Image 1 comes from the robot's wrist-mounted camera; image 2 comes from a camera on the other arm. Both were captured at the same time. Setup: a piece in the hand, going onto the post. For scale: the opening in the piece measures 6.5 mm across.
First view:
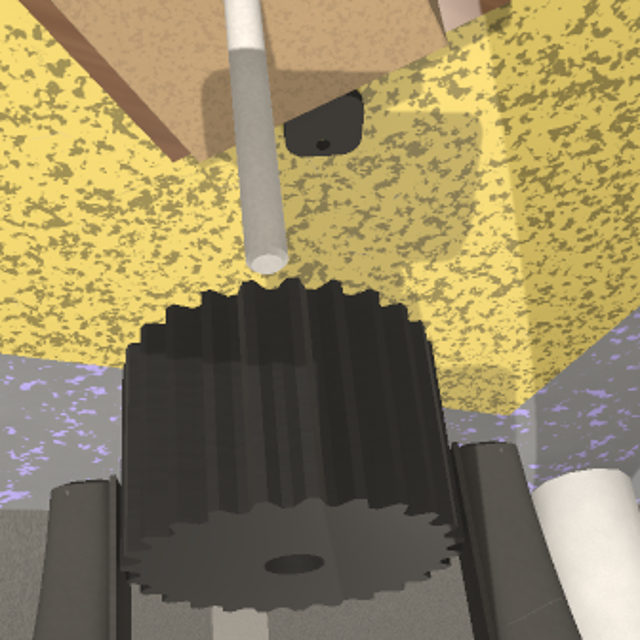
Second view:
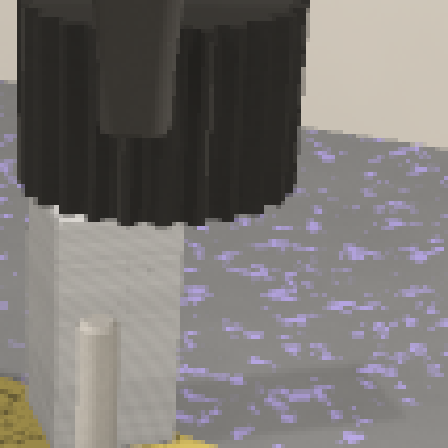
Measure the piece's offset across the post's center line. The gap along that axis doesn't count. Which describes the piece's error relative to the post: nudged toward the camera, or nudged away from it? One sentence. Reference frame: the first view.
It's nudged toward the camera.
